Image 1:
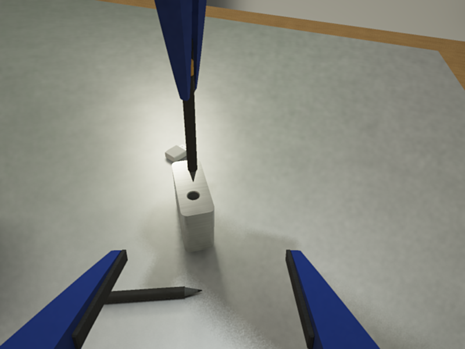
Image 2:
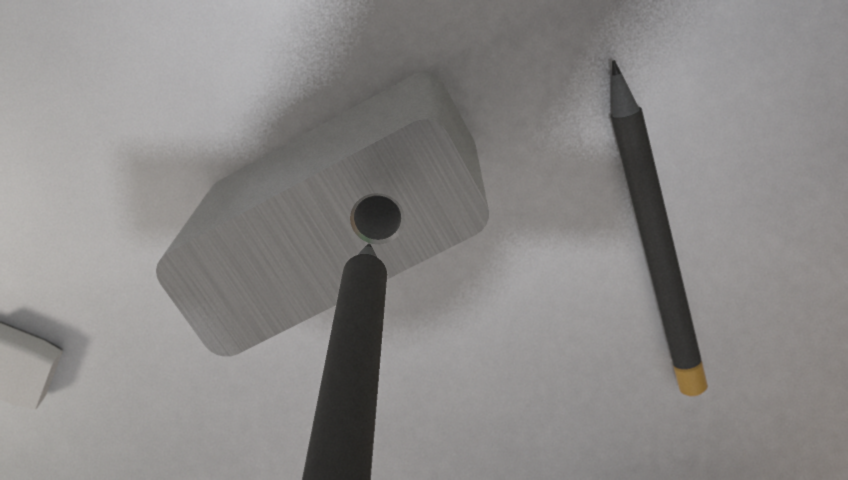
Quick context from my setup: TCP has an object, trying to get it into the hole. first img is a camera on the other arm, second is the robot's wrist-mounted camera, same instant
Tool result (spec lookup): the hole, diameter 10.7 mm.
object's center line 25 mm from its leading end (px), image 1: (191, 159)
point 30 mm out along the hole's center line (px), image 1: (191, 170)
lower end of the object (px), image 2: (368, 245)
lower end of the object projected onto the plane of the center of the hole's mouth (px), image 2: (373, 218)
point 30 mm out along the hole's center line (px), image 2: (369, 273)
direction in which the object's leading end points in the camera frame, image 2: [-0.01, -0.37, 0.93]
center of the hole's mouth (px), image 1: (193, 195)
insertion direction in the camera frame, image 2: [0.00, -0.37, 0.93]
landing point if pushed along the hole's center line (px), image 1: (193, 194)
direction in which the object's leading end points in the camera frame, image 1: [-0.05, 0.76, 0.65]
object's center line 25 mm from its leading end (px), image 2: (361, 297)
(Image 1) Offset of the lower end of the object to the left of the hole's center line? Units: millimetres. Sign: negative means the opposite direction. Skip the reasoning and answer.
-0.6
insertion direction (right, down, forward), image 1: [-0.06, 0.76, 0.65]
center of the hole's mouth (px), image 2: (377, 219)
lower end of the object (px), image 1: (193, 181)
